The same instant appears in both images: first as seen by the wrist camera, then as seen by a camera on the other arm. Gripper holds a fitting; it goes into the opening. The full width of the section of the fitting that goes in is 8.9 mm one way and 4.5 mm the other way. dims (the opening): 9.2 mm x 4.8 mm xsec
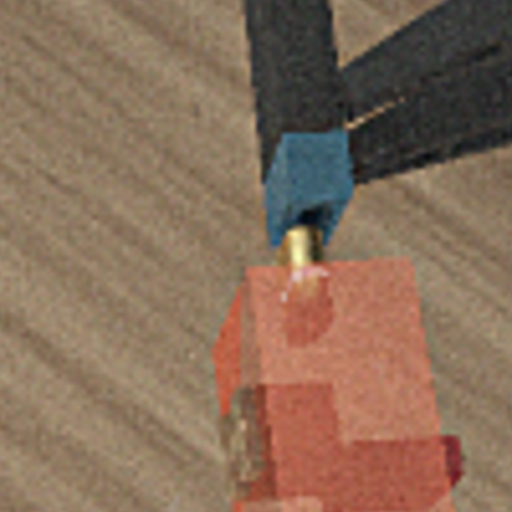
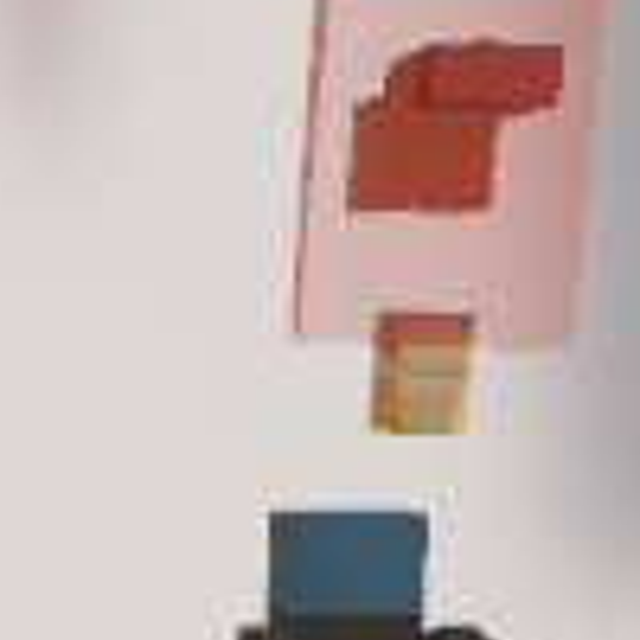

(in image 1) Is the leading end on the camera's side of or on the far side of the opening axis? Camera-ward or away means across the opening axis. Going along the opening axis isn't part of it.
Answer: camera's side
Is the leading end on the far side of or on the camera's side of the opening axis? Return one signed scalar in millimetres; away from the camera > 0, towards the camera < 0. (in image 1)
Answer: -8.2
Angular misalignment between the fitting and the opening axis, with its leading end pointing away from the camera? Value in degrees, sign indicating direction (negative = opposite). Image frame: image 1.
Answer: 0.9
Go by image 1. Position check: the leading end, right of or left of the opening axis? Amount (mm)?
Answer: left, 1.8 mm
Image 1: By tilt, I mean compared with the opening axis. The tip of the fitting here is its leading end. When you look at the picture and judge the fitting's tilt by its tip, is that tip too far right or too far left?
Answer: The tip is too far left.
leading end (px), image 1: (297, 245)
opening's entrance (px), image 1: (310, 224)
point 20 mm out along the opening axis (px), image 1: (326, 368)
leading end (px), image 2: (416, 433)
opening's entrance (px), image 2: (348, 510)
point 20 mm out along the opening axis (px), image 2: (357, 290)
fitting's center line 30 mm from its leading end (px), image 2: (443, 104)
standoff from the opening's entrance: 7.0 mm
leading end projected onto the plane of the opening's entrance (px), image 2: (412, 506)
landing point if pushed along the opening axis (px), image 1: (292, 194)
